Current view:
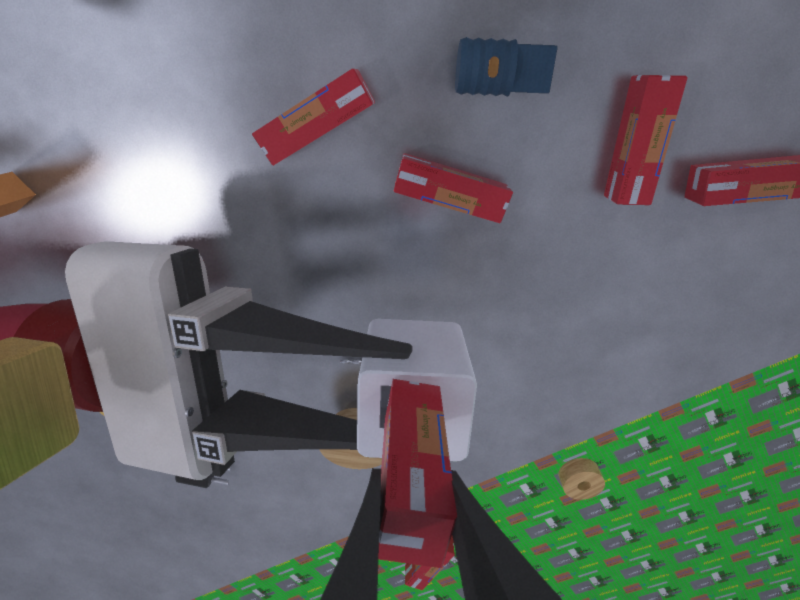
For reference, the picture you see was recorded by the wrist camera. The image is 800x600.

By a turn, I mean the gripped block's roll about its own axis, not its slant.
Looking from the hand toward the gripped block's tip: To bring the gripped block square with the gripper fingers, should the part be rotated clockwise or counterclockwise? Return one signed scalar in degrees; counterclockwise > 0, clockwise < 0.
7
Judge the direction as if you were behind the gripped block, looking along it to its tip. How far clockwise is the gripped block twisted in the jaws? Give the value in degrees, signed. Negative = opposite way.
7
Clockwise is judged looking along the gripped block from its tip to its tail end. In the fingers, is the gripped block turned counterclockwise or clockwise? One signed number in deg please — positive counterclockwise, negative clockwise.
7
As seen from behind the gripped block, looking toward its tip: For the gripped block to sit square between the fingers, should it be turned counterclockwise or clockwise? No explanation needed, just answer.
Counterclockwise
